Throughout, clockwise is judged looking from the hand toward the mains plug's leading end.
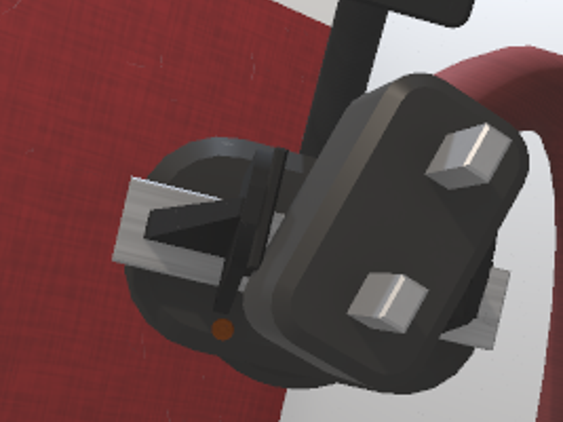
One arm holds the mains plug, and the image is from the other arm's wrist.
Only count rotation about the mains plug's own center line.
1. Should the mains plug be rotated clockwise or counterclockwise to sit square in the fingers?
Clockwise
